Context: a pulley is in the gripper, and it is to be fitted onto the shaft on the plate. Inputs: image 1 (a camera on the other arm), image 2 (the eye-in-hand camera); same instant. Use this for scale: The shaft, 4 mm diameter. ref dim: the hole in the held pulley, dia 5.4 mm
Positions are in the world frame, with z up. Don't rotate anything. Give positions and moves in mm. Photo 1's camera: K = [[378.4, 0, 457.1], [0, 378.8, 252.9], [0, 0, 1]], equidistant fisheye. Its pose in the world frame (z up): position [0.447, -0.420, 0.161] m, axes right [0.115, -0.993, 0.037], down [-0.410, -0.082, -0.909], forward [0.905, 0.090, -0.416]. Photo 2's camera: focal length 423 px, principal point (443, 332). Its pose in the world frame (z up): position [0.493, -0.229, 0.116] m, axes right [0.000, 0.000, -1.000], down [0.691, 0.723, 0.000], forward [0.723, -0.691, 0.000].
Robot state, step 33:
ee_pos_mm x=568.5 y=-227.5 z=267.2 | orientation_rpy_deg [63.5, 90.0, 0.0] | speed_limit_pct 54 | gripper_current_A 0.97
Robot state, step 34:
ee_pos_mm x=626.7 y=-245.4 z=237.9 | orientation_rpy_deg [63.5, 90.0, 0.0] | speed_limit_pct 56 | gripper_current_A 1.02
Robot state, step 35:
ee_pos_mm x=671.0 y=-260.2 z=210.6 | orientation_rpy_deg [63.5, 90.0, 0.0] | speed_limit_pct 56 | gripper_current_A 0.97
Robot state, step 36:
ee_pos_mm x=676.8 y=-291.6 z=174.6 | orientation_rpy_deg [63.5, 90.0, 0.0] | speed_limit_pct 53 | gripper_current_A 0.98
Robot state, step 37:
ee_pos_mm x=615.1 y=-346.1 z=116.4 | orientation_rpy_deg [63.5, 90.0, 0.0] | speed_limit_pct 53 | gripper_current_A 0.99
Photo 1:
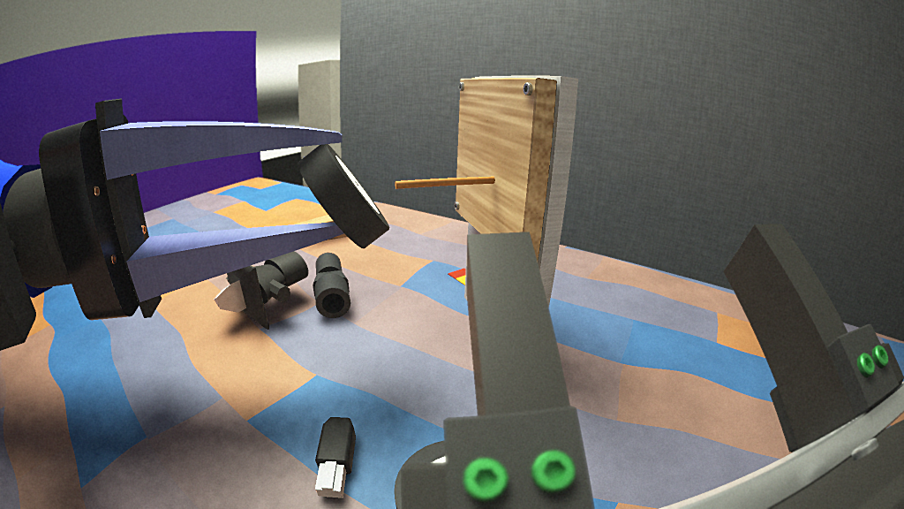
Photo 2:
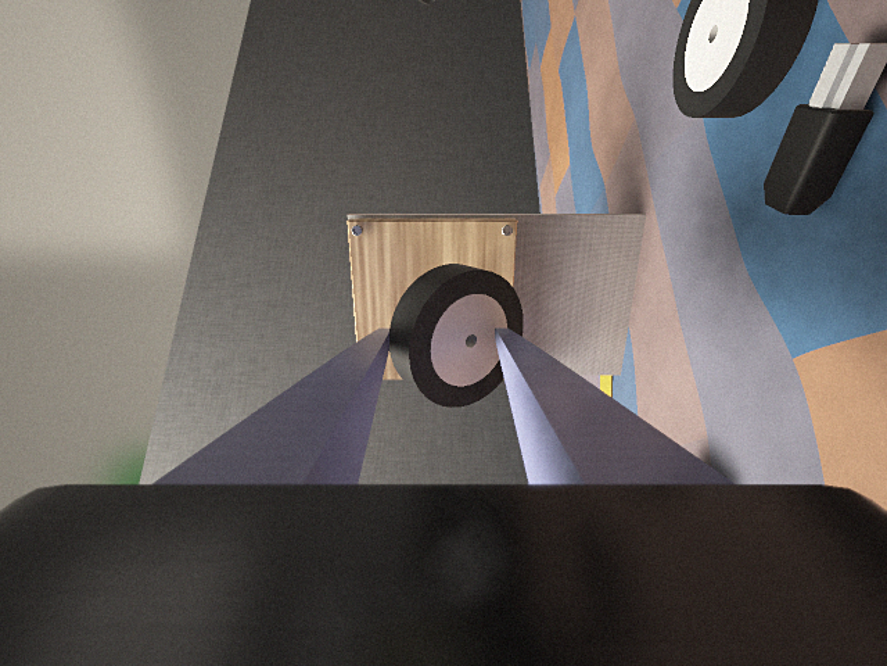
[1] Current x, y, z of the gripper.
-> x=615.1 y=-346.1 z=116.4

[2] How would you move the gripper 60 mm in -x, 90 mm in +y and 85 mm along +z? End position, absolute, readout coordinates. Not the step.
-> x=555.1 y=-256.1 z=201.4

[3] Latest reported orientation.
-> [63.5, 90.0, 0.0]

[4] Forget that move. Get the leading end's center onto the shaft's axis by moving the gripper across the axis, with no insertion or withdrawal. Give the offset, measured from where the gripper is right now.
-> x=-0.4 y=-0.2 z=-1.6
